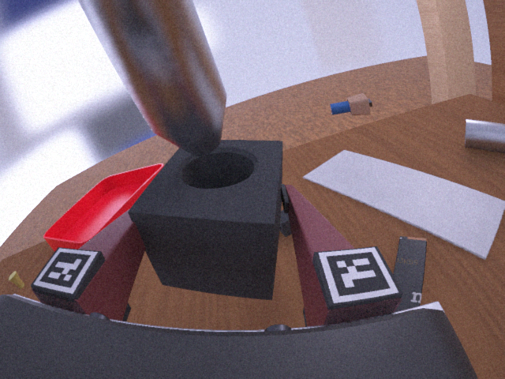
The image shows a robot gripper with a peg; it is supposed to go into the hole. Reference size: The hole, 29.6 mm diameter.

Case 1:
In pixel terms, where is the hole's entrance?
(217, 165)

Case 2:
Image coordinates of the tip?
(204, 143)

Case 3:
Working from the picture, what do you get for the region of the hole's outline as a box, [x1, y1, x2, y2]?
[180, 148, 253, 185]

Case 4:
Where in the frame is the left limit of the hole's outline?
(180, 170)

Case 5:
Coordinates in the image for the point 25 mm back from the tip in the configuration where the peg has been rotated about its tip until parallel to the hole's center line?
(196, 80)

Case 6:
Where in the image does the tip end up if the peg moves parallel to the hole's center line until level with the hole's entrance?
(207, 162)

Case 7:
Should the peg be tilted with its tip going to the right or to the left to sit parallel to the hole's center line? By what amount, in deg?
14° left

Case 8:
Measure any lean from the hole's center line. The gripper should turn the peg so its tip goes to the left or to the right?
So the tip goes to the left.

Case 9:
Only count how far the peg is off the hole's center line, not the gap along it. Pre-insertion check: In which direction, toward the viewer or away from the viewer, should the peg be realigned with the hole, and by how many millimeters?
Toward the viewer, 3.2 mm

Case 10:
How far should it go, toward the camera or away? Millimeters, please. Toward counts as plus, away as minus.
+3.2 mm

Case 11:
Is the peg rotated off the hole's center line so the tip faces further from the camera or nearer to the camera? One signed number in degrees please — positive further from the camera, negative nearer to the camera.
15

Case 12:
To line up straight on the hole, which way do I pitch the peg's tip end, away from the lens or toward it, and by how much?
Toward the lens, 15°
